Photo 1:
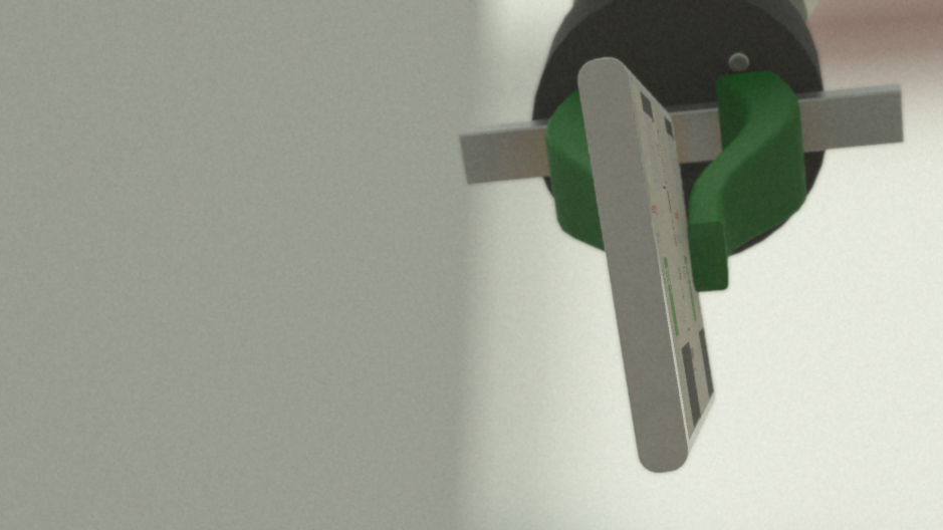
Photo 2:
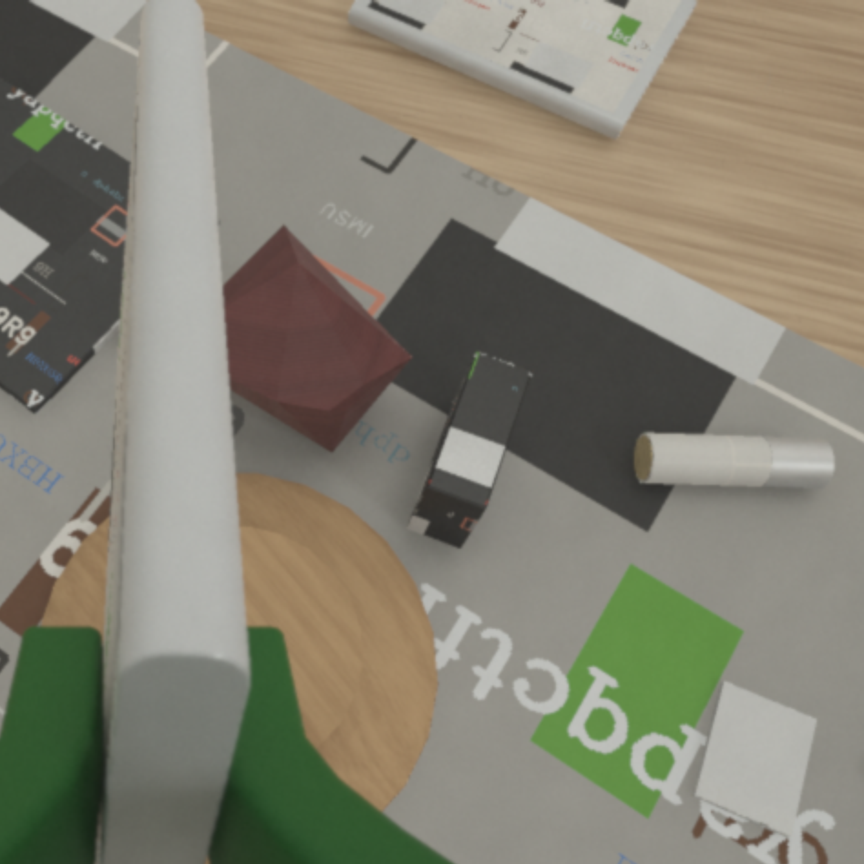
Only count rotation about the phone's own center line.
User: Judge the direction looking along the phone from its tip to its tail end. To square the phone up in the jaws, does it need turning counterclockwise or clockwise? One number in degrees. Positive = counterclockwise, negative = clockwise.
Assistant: -4
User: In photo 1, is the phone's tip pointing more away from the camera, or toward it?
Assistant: toward
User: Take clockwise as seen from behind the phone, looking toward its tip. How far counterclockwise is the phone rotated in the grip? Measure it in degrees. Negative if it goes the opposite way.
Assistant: -4
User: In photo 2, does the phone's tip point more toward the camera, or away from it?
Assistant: away
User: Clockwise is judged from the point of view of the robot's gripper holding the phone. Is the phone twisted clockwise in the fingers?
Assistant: yes
